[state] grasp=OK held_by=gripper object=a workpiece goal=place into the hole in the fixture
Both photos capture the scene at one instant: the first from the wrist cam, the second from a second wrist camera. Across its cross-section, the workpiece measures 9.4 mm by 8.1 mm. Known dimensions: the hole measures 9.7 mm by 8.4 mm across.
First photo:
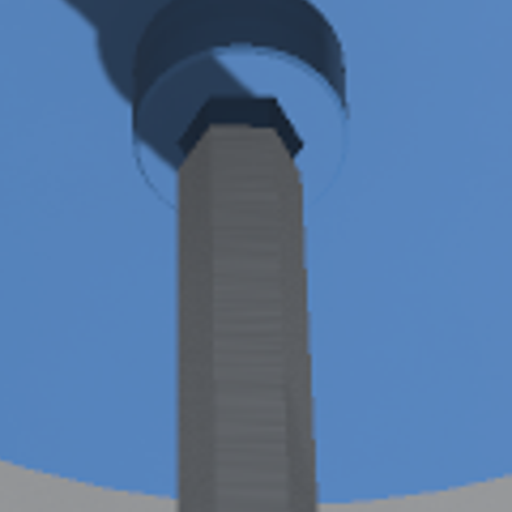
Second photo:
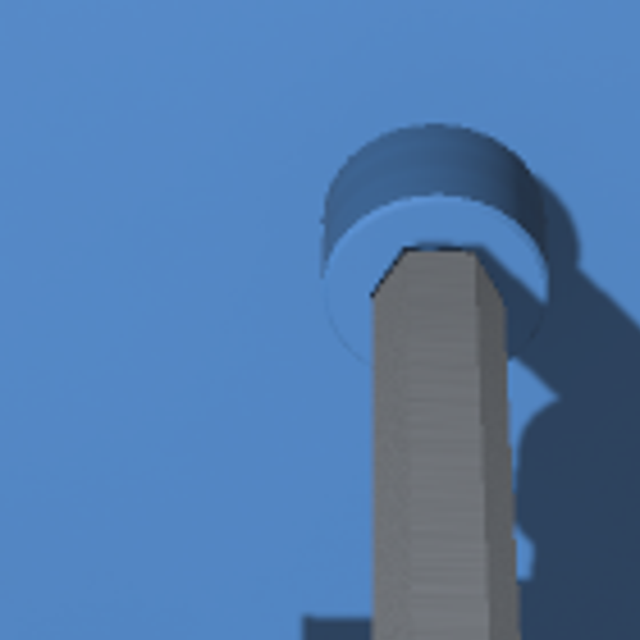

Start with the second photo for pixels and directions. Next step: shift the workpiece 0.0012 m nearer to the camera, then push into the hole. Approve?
No. That move goes the wrong way. Shift the workpiece 0.0012 m further from the camera. Then slide it straight in.
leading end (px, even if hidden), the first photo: (239, 167)
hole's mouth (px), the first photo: (241, 143)
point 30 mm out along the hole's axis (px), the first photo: (248, 420)
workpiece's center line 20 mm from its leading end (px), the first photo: (244, 346)
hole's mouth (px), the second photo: (436, 296)
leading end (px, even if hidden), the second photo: (438, 294)
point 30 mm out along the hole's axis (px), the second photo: (443, 591)
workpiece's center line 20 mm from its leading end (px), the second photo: (442, 486)
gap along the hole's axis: 0.0013 m
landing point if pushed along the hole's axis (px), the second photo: (437, 283)
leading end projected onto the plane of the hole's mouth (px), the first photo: (239, 156)
